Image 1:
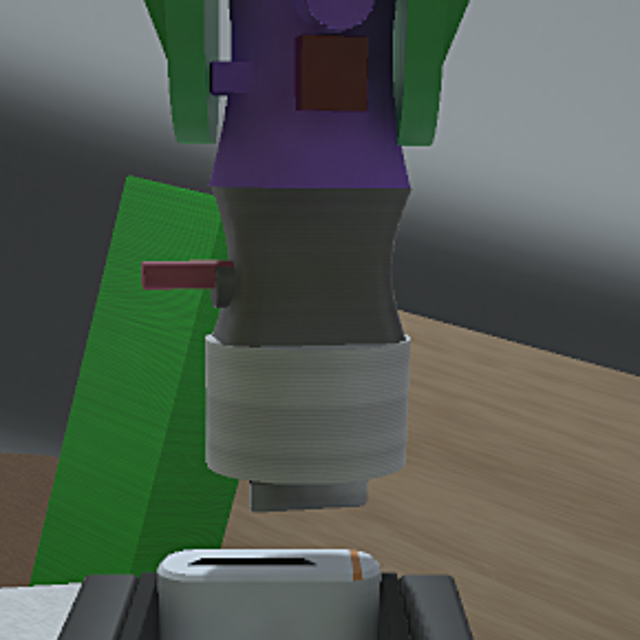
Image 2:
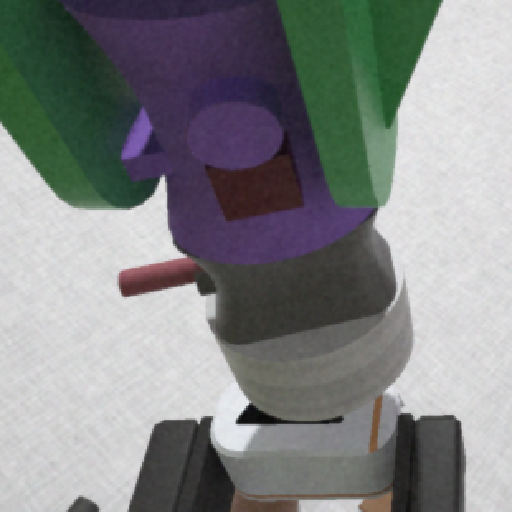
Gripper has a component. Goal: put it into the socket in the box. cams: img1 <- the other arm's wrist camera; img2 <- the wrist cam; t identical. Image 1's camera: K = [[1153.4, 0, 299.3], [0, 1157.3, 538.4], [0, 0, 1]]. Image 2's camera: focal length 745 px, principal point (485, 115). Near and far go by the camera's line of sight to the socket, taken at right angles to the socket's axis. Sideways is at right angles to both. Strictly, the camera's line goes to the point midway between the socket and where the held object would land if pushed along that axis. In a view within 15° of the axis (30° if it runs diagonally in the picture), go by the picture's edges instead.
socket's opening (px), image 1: (252, 561)
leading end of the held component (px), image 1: (306, 506)
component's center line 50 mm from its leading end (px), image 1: (311, 128)
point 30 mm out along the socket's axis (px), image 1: (250, 343)
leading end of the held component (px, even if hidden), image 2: (332, 367)
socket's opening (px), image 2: (290, 411)
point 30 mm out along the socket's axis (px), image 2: (249, 299)
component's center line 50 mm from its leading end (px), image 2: (265, 155)
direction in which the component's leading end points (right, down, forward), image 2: [0.02, 0.73, 0.68]
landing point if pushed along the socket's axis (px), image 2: (339, 391)
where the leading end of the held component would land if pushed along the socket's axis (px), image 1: (306, 555)

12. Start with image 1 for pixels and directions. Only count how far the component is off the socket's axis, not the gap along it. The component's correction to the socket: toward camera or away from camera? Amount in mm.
Toward camera, 3.4 mm.

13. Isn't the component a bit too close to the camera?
No

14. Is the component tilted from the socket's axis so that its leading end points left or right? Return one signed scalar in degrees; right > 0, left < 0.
-1

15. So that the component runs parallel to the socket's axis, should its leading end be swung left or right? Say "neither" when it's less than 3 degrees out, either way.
neither

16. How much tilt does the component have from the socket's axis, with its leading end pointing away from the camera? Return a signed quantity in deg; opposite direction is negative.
+4

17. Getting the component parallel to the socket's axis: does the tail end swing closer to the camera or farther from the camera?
farther

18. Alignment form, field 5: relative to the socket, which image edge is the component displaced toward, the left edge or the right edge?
Right edge

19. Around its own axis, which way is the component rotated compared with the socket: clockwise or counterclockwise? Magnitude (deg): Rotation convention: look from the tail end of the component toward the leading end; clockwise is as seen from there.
counterclockwise, 14 degrees
